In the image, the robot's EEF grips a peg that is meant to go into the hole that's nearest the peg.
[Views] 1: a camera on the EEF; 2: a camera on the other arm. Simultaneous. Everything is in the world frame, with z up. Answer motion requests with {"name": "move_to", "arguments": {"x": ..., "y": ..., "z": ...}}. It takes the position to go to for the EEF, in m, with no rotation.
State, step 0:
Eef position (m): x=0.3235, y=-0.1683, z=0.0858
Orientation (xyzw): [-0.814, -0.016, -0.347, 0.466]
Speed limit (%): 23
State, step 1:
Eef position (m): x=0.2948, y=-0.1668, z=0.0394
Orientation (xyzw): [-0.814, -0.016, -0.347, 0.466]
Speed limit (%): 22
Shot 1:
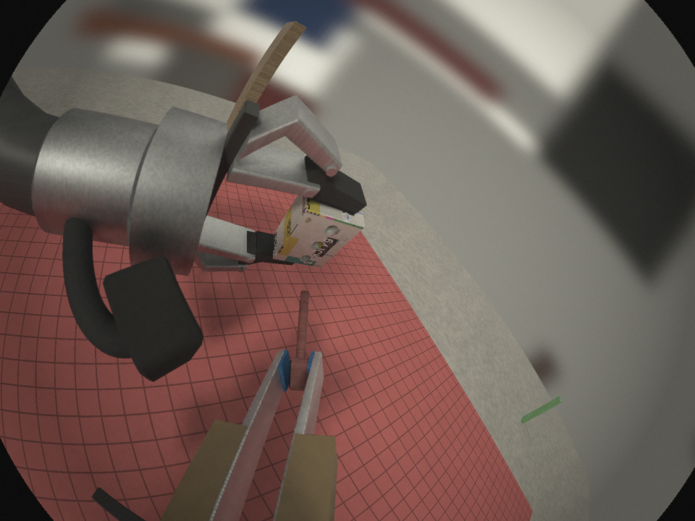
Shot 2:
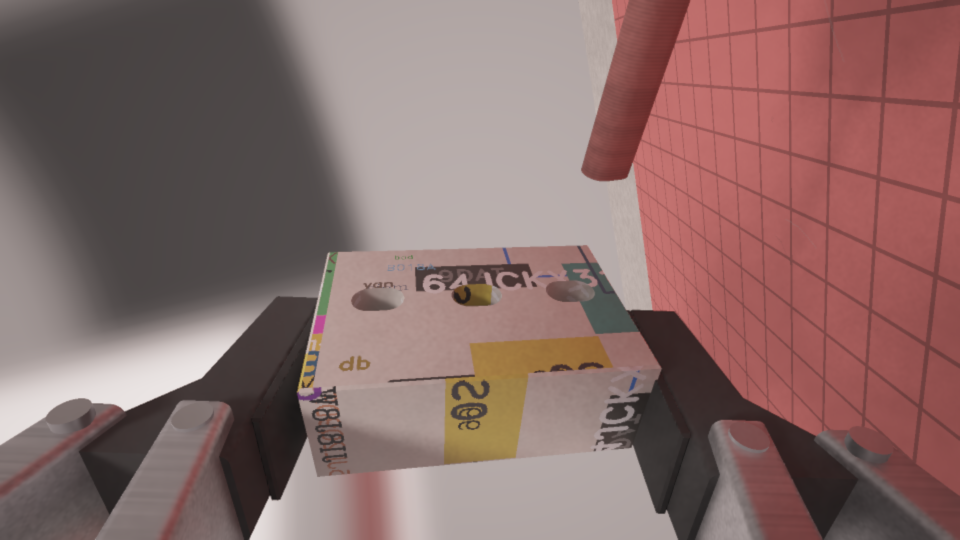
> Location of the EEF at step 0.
x=0.3235, y=-0.1683, z=0.0858
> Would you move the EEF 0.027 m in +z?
{"name": "move_to", "arguments": {"x": 0.2948, "y": -0.1668, "z": 0.0664}}
